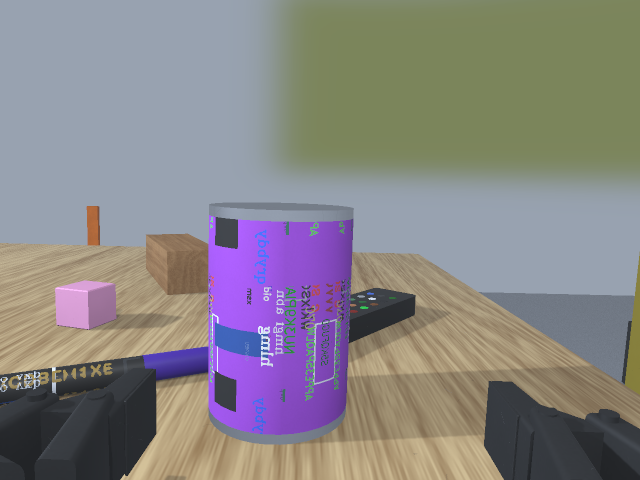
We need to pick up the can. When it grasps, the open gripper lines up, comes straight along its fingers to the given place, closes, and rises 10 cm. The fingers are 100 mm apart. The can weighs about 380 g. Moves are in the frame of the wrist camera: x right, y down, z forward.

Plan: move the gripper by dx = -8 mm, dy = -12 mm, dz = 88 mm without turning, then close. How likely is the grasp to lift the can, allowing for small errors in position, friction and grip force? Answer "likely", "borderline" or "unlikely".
unlikely

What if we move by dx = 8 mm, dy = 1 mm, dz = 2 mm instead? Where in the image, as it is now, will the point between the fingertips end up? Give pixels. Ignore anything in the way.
(346, 407)

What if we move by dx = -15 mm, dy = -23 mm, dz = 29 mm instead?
(278, 317)

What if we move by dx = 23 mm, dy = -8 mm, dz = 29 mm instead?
(384, 356)

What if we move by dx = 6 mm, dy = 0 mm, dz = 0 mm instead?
(339, 407)

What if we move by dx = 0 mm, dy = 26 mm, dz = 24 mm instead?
(320, 457)

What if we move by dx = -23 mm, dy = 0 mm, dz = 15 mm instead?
(250, 393)
